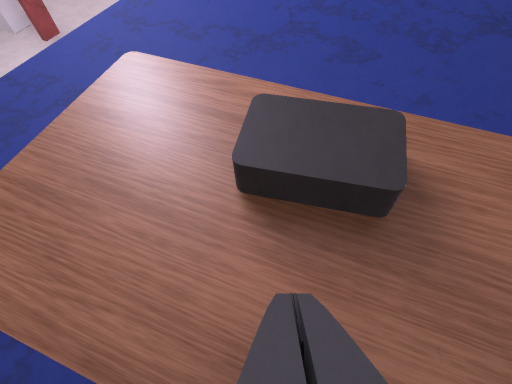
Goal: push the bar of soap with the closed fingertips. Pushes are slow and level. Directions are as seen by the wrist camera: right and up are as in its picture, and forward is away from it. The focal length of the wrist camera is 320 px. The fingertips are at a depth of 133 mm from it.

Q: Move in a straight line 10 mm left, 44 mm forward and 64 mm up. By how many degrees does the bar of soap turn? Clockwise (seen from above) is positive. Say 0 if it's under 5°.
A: 22

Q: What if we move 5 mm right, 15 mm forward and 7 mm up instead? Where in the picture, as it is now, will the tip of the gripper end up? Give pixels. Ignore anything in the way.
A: [300, 276]

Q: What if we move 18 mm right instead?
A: [334, 303]

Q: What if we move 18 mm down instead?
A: [292, 347]

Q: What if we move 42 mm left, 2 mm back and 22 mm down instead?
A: [191, 359]
